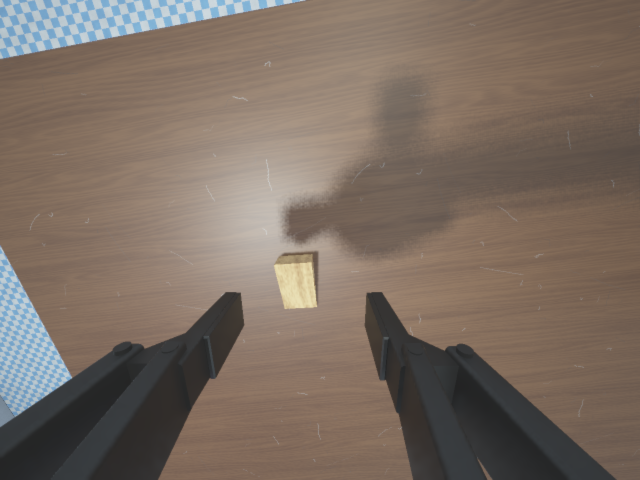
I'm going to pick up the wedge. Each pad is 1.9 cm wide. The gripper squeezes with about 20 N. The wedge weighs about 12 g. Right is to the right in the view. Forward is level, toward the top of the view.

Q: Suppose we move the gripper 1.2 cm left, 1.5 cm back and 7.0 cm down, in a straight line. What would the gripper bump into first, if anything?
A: Nothing

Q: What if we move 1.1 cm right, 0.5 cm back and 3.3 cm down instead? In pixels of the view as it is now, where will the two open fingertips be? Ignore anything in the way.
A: (278, 287) and (373, 288)

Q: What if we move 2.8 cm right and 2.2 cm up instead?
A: (293, 339) and (445, 340)

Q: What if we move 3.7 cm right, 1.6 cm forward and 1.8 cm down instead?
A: (318, 266) and (429, 266)

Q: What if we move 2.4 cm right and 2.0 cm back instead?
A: (292, 342) and (409, 343)

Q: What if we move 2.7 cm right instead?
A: (297, 309) and (421, 309)

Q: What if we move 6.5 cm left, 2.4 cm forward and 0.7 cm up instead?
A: (87, 269) and (224, 269)

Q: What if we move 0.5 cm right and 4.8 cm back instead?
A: (259, 384) and (369, 385)
